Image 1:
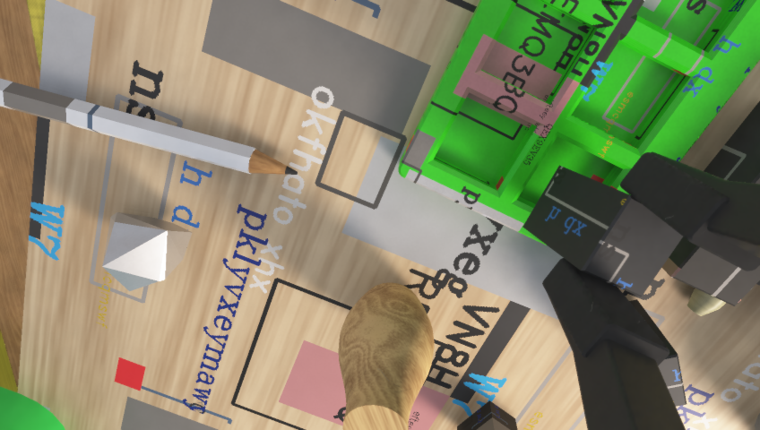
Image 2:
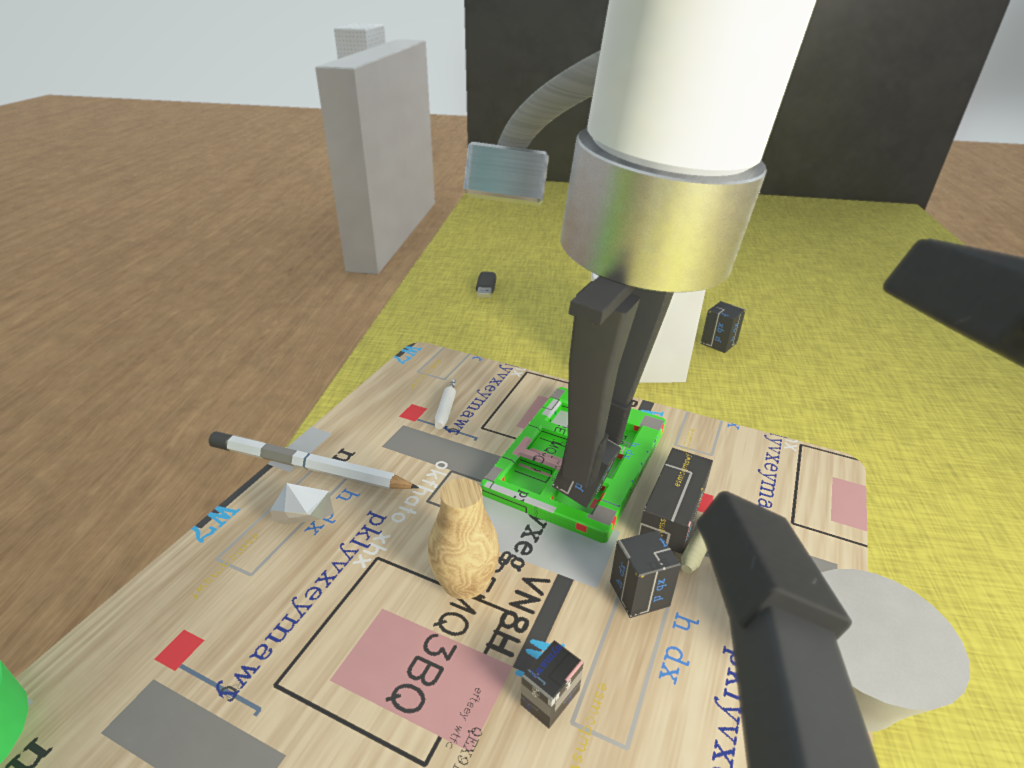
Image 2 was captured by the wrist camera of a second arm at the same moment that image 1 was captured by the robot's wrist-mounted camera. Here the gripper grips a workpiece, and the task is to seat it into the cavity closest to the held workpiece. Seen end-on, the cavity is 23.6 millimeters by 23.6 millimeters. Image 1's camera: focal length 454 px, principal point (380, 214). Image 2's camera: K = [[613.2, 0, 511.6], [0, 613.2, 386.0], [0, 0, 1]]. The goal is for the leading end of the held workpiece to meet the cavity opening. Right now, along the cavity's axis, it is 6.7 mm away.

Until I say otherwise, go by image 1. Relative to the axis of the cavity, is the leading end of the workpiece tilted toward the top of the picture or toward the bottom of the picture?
down

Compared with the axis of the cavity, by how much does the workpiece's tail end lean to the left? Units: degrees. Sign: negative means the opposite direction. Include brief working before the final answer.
Leading end at (565, 209)
30 mm back along its center line: (634, 247)
If it were straight, that would be at (598, 254)
The difference has a component of 35.8 px to the right
At about 4.18 px/mm, that's 35.8 / 4.18 = 8.6 mm
Its tail end leans asin(8.6 / 30) = 17° that way, so its leading end points to the left
Final answer: -17

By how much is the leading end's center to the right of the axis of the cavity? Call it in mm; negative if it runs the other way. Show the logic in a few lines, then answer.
Leading end at (565, 209), cavity at (569, 186)
Gap along the axis ≈ 6.7 mm
Pushed straight in, it lands at (560, 201)
Its miss has a component of 7.0 px to the left
Scale that way ≈ 3.22 px/mm
Offset = 7.0 / 3.22 = 2.2 mm
Final answer: -2.2

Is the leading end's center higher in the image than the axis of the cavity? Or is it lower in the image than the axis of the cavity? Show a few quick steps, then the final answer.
Leading end at (565, 209), cavity at (569, 186)
Gap along the axis ≈ 6.7 mm
Pushed straight in, it lands at (560, 201)
Its miss has a component of 15.1 px toward the bottom of the picture
Scale that way ≈ 2.96 px/mm
Offset = 15.1 / 2.96 = 5.1 mm
Final answer: lower

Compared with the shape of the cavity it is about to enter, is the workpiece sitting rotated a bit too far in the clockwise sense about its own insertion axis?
Yes

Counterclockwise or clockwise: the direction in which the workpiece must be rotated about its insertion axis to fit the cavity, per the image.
counterclockwise
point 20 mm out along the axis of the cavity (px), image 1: (590, 210)
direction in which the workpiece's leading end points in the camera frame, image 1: [-0.19, -0.34, 0.92]
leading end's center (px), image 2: (576, 488)
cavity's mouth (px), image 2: (578, 490)
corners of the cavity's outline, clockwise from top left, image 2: (567, 471), (606, 484), (590, 512), (550, 496)
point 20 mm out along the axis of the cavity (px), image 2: (581, 463)
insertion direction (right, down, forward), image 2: [-0.02, 0.82, 0.57]
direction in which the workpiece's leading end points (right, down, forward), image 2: [-0.30, 0.80, 0.51]
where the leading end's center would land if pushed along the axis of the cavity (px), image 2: (575, 497)

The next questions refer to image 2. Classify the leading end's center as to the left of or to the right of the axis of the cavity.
left

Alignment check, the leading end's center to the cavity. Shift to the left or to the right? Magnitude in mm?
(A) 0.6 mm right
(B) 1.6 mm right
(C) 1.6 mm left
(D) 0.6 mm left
B
